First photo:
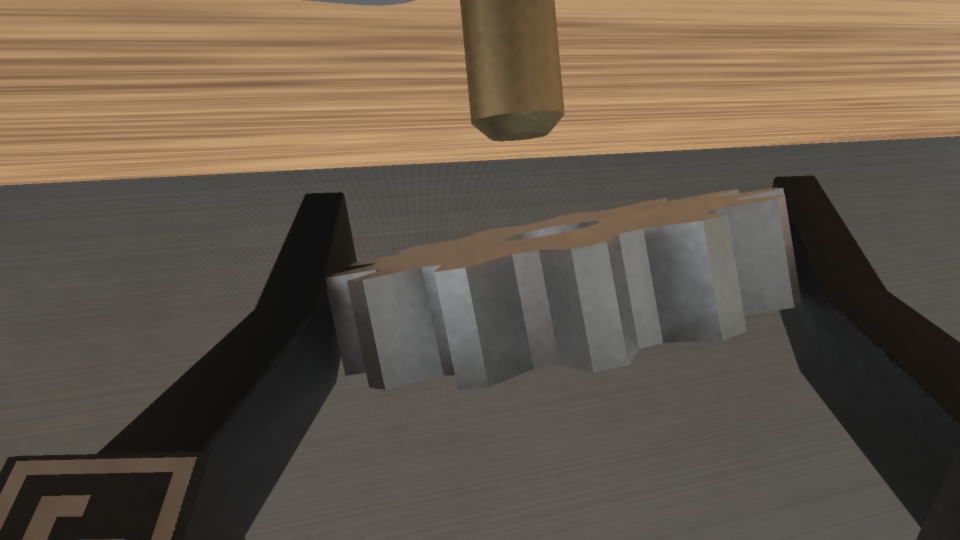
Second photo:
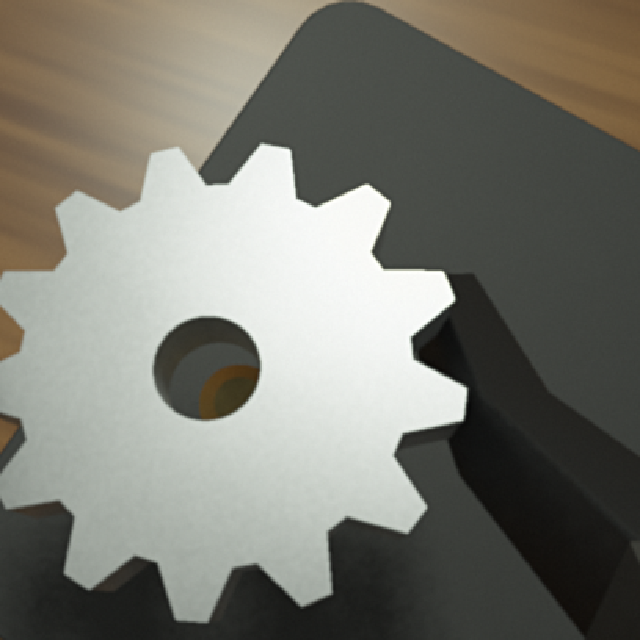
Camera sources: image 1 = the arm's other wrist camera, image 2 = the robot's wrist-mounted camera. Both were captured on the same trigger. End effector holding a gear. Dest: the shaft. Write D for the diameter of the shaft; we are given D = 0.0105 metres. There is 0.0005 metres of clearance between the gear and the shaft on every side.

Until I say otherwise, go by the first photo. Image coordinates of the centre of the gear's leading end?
[550, 230]

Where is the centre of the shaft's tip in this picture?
[519, 136]

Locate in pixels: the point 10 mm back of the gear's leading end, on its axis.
[566, 317]

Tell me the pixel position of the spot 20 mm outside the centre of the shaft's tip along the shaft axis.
[535, 313]

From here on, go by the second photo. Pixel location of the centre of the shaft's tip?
[240, 402]

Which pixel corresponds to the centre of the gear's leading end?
[218, 390]

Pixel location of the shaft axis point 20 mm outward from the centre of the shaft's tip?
[241, 376]

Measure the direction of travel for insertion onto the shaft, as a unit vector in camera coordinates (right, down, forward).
[0.11, 0.16, 0.98]

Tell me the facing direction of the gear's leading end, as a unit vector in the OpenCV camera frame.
[0.20, 0.24, 0.95]

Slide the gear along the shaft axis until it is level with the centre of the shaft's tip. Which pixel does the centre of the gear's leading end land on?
[220, 403]

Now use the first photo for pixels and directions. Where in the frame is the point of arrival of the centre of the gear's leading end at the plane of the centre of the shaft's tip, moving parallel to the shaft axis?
[541, 134]

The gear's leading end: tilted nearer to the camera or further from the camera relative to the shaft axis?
Nearer

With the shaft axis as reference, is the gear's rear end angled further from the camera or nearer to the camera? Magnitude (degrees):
Further, 4.8 deg

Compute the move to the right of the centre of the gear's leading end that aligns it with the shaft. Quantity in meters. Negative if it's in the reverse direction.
-0.0025

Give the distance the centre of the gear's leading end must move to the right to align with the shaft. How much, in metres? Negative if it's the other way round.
-0.0025

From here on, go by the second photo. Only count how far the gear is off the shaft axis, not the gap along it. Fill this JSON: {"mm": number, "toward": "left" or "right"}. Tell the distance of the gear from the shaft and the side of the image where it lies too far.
{"mm": 2.5, "toward": "left"}
